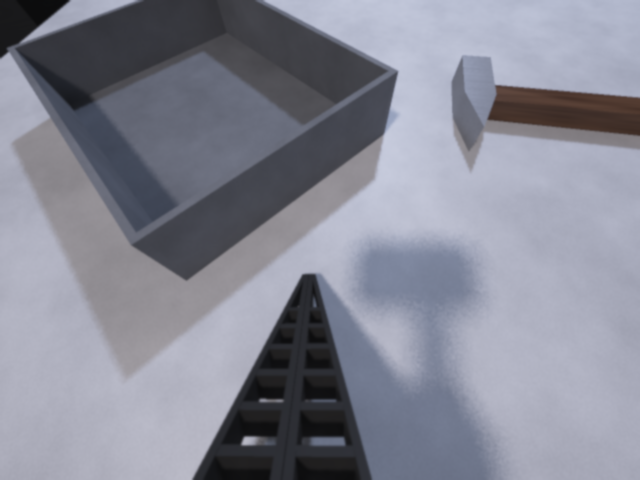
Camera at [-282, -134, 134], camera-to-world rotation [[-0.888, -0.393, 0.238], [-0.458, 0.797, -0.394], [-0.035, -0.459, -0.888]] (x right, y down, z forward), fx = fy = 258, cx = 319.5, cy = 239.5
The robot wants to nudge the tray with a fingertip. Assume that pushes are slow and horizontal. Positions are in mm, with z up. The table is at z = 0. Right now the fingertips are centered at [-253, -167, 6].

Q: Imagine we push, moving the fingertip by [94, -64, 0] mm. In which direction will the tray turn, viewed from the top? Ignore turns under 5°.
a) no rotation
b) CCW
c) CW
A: a
